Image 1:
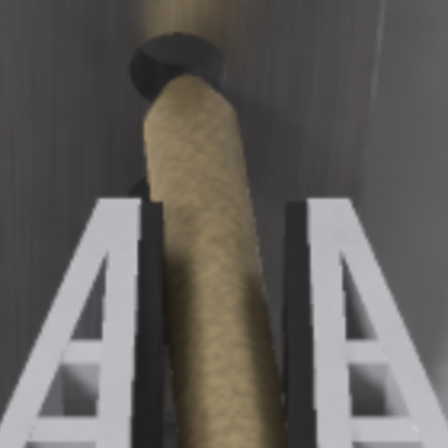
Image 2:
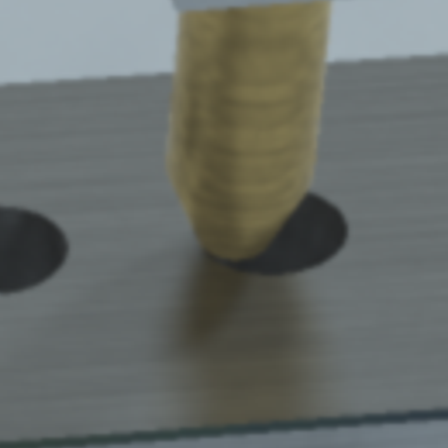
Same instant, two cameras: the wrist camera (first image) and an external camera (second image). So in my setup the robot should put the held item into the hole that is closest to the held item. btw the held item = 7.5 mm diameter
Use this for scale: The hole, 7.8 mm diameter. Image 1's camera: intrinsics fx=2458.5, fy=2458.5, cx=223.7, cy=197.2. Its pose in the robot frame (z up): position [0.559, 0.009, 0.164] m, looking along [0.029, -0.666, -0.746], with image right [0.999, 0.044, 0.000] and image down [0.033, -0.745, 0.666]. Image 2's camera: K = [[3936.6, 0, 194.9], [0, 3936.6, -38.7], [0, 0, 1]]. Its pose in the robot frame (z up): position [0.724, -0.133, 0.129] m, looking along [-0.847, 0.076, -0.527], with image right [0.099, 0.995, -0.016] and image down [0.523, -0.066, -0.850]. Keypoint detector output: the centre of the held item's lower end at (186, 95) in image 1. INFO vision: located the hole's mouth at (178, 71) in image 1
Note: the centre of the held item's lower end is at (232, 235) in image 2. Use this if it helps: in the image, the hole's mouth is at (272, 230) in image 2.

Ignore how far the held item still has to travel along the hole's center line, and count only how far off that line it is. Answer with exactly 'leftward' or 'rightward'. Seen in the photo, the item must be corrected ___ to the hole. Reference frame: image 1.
leftward
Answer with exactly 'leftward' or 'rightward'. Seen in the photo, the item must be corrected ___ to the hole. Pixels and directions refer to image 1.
leftward
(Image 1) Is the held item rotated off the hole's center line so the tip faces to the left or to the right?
Left
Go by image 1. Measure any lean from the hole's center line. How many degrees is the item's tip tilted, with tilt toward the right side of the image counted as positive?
-5°
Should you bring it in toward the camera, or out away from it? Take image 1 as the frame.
In toward the camera
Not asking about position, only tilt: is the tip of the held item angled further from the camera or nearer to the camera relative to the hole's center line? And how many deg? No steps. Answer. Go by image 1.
4° further
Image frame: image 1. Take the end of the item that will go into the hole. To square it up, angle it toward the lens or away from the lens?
Toward the lens
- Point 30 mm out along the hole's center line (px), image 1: (172, 338)
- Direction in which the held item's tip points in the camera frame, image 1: [-0.09, -0.61, 0.79]
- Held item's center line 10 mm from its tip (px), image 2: (248, 81)
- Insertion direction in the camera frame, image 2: [0.02, 0.85, 0.53]
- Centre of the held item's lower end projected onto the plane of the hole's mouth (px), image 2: (232, 241)
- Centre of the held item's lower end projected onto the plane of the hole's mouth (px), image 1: (186, 92)
